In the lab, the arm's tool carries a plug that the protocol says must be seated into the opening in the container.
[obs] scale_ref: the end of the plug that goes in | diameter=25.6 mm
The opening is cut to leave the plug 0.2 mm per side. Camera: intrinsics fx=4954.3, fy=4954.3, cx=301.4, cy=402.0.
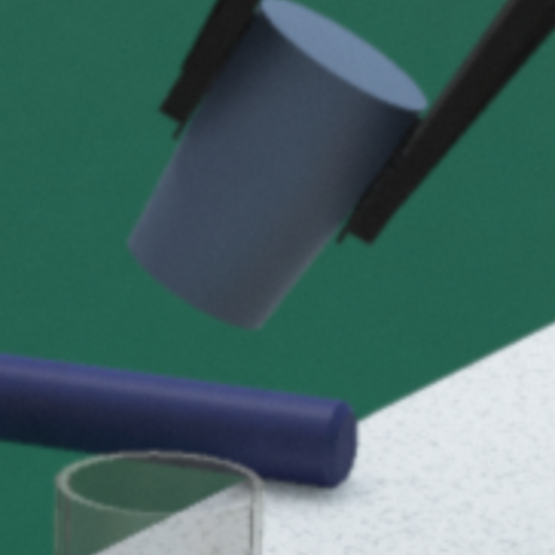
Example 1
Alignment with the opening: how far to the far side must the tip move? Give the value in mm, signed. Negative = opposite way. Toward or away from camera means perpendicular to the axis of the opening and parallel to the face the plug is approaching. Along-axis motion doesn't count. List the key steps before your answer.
Tip at (195, 282), opening at (160, 483)
Gap along the axis ≈ 22.5 mm
Pushed straight in, it lands at (190, 434)
Its miss has a component of 49.8 px to the far side
Scale that way ≈ 2.14 px/mm
Offset = 49.8 / 2.14 = 23.3 mm
So: -23.3

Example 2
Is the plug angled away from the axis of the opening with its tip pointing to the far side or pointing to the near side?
far side

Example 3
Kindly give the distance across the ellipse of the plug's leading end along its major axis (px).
158

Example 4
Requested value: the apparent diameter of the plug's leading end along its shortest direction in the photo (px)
43

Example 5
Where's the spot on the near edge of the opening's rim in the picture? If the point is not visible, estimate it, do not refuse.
(159, 512)

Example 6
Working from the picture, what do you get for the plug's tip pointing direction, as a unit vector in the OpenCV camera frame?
[-0.53, 0.80, 0.28]

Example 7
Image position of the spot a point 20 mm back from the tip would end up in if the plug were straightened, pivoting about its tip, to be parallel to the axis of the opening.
(199, 144)
